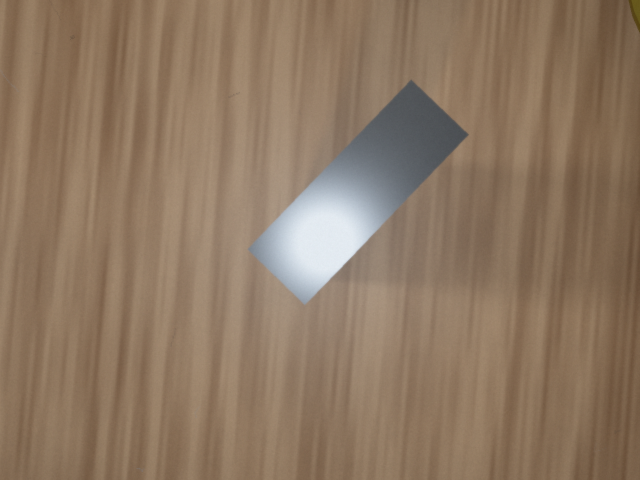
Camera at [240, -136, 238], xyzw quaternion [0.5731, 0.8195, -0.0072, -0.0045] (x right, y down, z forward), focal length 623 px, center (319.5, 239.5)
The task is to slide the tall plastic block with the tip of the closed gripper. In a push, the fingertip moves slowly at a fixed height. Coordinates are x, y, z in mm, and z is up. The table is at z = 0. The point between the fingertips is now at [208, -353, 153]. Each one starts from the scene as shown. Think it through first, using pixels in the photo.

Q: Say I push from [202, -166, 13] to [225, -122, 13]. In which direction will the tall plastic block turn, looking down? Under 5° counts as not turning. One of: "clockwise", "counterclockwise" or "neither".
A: Center of mass: [346, 210]
Path: [279, 122] to [371, 225]
Looking along the push, its line passes 6 mm left of the center of mass.
Pushing on the left turns it clockwise.
Answer: clockwise

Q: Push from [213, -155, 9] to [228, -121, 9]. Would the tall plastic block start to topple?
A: Center of mass: [346, 210]
Path: [298, 163] to [370, 232]
The push is 9 mm up, and the edge of the base is 8 mm past the center of mass.
Tipping takes table friction over about 0.9, and most tables have less.
Answer: No.

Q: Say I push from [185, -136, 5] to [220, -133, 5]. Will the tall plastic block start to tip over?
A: Center of mass: [346, 210]
Path: [371, 113] to [345, 202]
The push is 5 mm up, and the edge of the base is 10 mm past the center of mass.
Tipping takes table friction over about 2.0, and most tables have less.
Answer: No.
